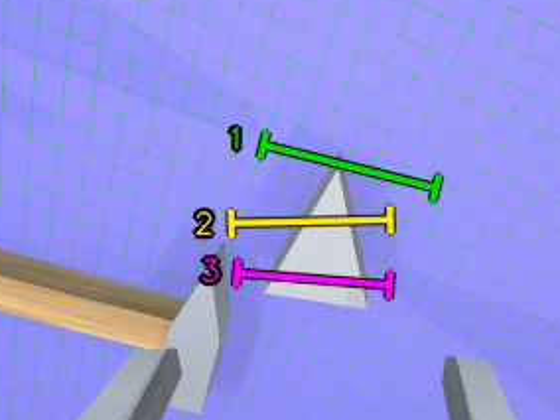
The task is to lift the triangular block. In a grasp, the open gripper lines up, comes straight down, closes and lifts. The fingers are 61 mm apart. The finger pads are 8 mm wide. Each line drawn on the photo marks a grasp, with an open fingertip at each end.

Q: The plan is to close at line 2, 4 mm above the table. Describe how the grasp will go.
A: It's held firmly, and lifts cleanly.
